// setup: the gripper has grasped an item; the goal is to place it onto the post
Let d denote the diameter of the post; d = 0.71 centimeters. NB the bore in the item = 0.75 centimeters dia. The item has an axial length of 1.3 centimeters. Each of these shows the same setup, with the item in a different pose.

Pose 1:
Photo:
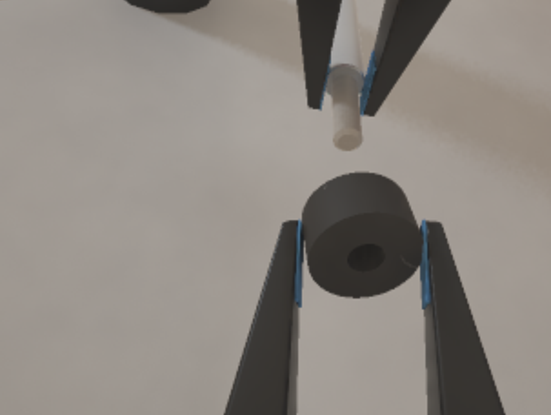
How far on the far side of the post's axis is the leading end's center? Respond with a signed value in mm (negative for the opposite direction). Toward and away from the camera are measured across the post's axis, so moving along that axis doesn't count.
3
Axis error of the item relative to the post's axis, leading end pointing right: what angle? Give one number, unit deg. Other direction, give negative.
-7
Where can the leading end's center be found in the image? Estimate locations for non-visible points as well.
[354, 215]
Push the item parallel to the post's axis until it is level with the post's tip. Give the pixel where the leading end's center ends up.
[350, 153]
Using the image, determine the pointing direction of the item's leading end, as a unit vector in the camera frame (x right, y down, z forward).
[-0.11, -0.60, 0.79]

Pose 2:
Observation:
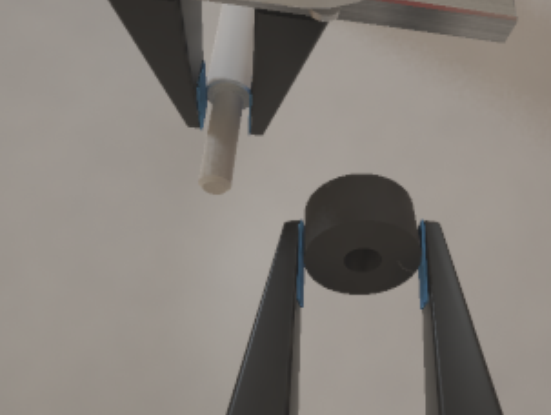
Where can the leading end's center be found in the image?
[358, 212]
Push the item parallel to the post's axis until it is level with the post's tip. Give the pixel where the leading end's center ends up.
[358, 199]
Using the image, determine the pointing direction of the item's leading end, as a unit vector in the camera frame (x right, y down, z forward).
[0.00, -0.69, 0.72]

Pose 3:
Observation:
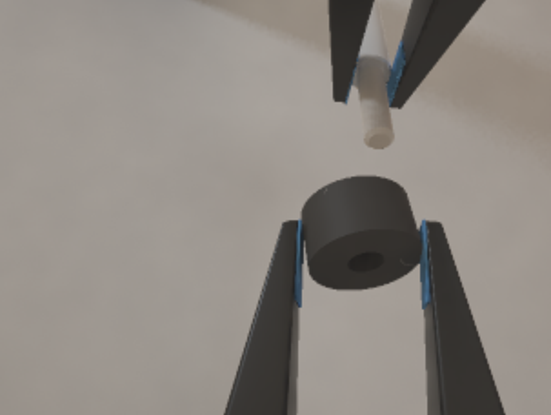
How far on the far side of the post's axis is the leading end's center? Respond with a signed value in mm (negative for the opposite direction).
2
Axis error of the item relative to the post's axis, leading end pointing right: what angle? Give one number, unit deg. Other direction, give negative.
-6
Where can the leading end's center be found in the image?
[354, 209]
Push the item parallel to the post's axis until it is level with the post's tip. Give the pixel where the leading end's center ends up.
[349, 151]
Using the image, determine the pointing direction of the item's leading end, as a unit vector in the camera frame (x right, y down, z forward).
[-0.13, -0.78, 0.62]

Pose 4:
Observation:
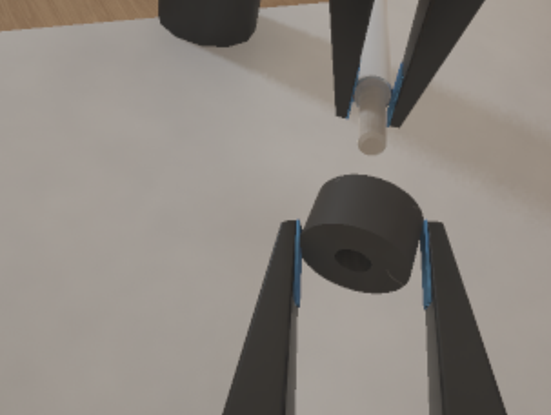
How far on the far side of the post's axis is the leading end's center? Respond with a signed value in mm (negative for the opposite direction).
2
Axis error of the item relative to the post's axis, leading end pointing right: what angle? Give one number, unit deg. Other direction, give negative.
14
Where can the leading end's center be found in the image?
[369, 211]
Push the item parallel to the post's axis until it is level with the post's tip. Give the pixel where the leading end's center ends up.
[369, 151]
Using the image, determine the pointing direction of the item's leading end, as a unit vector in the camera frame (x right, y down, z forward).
[0.31, -0.73, 0.61]

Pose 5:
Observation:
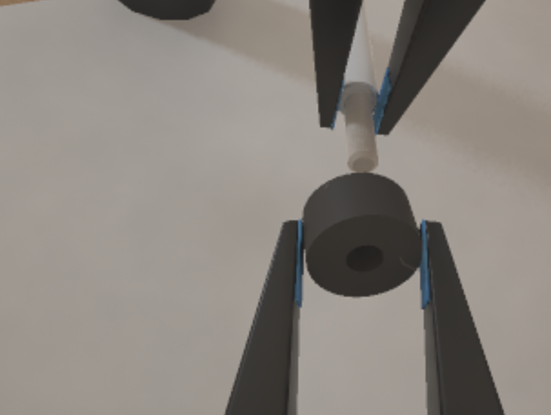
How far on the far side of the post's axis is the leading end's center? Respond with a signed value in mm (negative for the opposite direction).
2
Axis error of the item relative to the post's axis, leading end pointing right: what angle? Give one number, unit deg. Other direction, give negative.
-5
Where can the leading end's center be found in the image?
[355, 214]
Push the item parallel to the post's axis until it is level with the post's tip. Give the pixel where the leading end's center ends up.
[353, 173]
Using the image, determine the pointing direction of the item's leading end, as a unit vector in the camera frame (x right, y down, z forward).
[-0.08, -0.63, 0.77]
